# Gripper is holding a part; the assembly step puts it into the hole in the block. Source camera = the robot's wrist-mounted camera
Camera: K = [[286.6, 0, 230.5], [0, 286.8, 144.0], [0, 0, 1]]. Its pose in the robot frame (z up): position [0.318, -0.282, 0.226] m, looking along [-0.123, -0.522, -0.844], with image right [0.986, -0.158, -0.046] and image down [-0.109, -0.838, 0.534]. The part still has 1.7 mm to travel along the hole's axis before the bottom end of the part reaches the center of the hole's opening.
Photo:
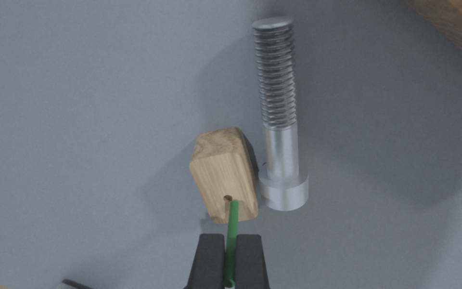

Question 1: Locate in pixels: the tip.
[234, 204]
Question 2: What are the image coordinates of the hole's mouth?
[227, 198]
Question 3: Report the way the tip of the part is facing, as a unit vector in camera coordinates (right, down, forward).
[0.06, -0.45, 0.89]
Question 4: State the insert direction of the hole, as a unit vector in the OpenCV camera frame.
[0.05, -0.53, 0.84]
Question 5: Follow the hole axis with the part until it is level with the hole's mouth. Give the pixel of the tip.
[234, 201]
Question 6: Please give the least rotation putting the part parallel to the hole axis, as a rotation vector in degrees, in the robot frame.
[6, 0, 0]
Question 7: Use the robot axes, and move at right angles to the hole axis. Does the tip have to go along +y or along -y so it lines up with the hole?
+y
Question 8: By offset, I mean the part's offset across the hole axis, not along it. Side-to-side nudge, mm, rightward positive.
-3.3 mm
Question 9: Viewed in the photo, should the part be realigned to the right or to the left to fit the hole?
Left
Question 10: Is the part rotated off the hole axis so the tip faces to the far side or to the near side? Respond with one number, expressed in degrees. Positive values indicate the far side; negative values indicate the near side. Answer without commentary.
+5.8
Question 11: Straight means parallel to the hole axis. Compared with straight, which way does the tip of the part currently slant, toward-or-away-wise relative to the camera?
Away from the camera
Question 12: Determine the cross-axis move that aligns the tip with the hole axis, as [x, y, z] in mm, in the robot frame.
[-2.9, 2.4, 0.0]
